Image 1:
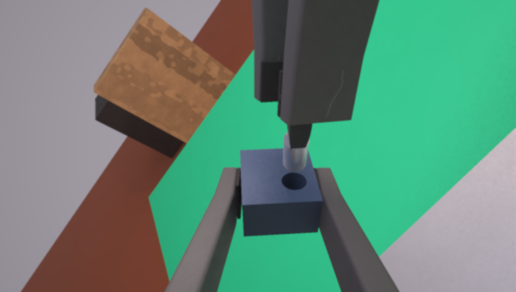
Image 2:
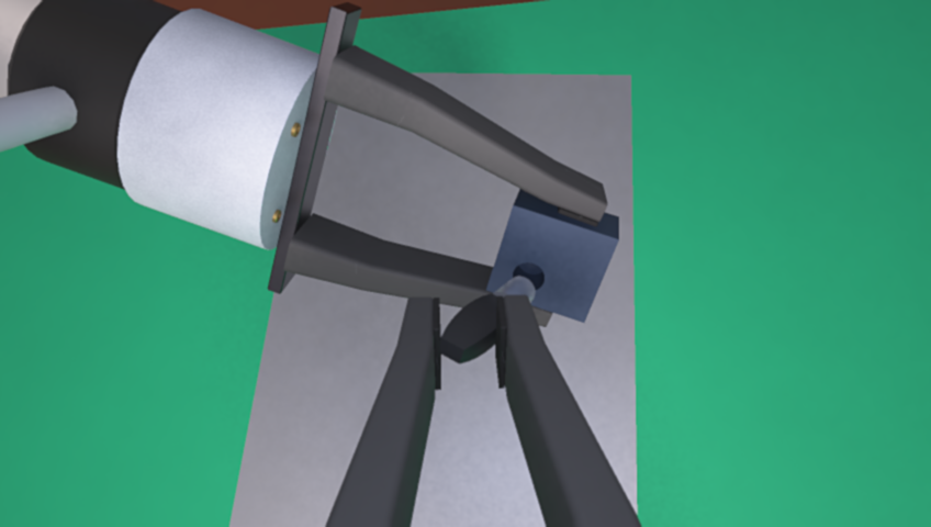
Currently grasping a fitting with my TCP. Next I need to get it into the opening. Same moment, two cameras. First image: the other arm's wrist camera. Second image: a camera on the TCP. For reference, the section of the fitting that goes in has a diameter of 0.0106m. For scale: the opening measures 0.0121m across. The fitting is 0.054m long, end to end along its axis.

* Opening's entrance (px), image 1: (294, 181)
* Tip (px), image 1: (294, 162)
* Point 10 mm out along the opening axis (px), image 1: (295, 165)
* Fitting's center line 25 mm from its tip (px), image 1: (297, 128)
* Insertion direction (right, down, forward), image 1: [0.00, 0.79, 0.62]
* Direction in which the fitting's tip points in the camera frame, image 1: [0.04, 0.59, 0.81]
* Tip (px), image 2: (521, 290)
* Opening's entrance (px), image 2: (528, 277)
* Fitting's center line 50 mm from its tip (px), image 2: (456, 345)
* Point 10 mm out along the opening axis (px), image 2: (525, 289)
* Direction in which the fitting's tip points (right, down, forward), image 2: [0.45, -0.28, 0.85]
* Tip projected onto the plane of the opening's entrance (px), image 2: (526, 274)
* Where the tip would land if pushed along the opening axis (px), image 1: (292, 182)
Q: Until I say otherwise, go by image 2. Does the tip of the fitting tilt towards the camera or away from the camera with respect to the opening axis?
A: Away
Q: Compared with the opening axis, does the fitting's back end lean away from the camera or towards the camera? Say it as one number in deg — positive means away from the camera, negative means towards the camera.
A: -4
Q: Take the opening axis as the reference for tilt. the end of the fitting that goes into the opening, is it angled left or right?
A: right
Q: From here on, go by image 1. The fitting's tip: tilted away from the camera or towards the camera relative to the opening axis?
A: Away
